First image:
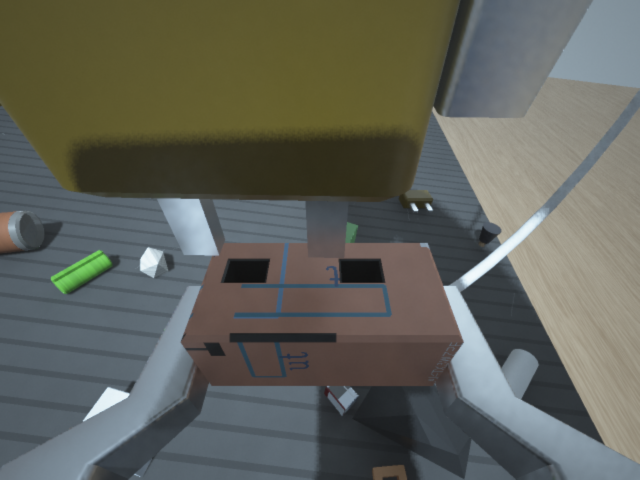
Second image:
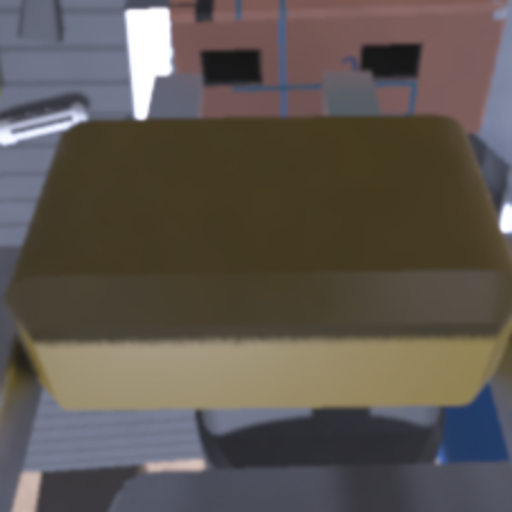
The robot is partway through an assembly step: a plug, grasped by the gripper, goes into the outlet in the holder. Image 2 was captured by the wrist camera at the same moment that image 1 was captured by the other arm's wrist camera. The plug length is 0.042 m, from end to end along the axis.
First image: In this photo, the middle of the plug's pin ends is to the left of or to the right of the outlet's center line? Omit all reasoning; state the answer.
Left

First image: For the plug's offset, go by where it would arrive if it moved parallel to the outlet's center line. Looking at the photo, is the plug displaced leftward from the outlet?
Yes

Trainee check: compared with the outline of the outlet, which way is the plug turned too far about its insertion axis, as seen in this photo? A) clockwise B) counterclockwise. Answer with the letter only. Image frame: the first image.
A

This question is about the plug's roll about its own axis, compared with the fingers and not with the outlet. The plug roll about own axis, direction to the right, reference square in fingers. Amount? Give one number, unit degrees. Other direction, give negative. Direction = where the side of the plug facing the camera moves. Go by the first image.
0

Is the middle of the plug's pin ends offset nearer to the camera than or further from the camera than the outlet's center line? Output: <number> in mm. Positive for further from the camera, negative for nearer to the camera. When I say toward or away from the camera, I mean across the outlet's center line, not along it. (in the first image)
+2.0

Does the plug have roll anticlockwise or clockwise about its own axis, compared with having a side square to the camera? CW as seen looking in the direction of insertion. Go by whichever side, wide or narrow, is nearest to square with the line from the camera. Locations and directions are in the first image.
Clockwise
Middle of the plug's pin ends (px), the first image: [265, 250]
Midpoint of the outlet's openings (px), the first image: [303, 270]
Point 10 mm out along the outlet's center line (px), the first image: [301, 232]
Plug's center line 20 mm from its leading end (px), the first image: [245, 147]
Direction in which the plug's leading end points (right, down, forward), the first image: [0.00, 0.72, 0.69]
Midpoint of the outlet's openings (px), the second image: [310, 65]
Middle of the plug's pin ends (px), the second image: [262, 83]
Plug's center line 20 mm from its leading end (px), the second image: [263, 189]
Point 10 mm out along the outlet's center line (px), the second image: [315, 109]
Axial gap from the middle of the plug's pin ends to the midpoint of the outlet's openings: 4.8 mm
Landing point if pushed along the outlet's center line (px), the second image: [262, 62]
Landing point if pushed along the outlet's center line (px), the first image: [269, 267]
